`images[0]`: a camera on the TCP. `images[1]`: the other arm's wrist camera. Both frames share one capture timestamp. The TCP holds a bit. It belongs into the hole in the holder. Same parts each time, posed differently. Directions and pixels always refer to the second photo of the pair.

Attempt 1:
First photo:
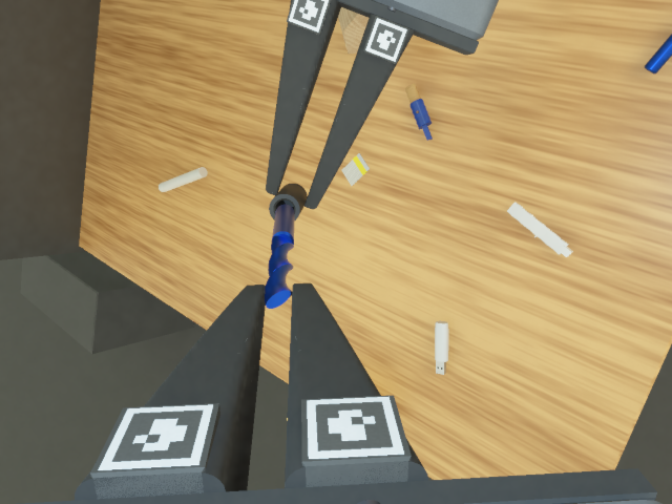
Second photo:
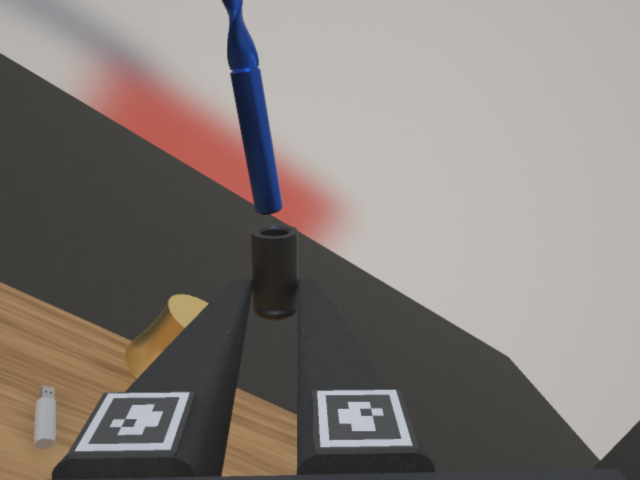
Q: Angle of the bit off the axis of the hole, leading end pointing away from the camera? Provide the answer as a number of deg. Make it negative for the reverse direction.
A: 1
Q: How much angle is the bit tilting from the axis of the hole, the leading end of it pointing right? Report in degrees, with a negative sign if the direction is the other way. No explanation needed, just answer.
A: 8
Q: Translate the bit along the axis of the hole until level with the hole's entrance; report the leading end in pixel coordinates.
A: (269, 231)

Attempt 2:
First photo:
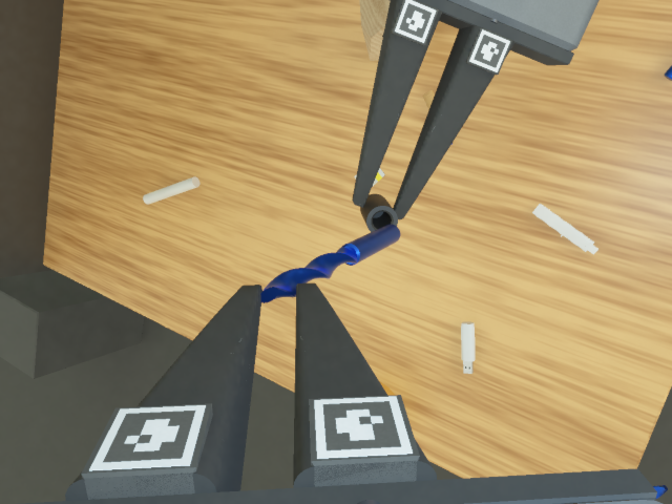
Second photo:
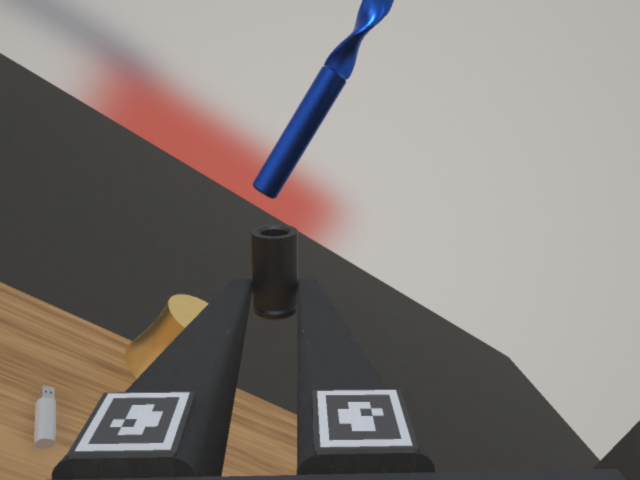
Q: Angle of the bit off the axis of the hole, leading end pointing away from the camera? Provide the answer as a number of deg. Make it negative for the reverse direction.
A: -7
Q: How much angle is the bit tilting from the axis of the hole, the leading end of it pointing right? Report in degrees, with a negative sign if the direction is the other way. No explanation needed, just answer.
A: -32
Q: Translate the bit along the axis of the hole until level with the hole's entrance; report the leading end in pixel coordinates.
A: (264, 229)

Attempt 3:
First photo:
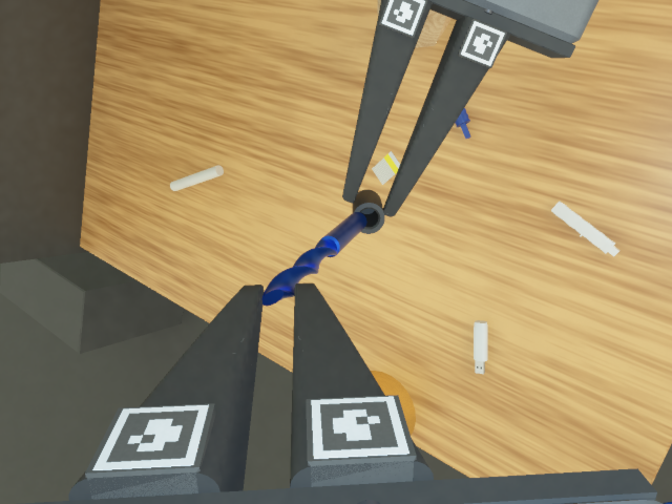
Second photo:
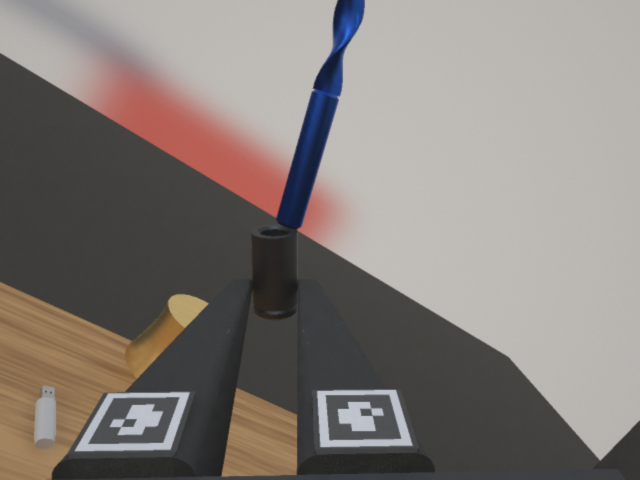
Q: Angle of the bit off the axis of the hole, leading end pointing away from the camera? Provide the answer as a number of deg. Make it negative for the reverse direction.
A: -4
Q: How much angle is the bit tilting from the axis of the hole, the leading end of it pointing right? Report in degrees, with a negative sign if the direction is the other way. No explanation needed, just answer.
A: -16
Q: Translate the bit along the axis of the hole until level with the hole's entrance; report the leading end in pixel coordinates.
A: (288, 228)

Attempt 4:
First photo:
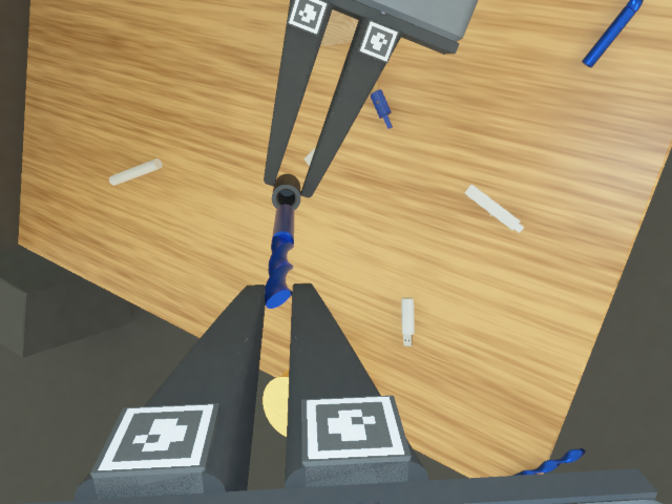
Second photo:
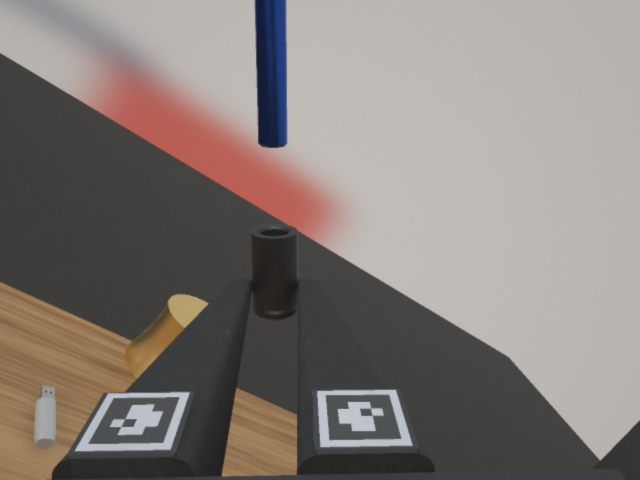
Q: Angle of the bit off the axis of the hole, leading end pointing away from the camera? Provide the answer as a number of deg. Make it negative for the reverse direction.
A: 0
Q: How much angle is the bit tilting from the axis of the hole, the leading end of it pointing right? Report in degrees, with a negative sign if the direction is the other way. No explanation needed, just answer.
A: 0
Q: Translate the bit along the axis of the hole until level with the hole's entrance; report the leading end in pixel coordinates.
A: (274, 230)
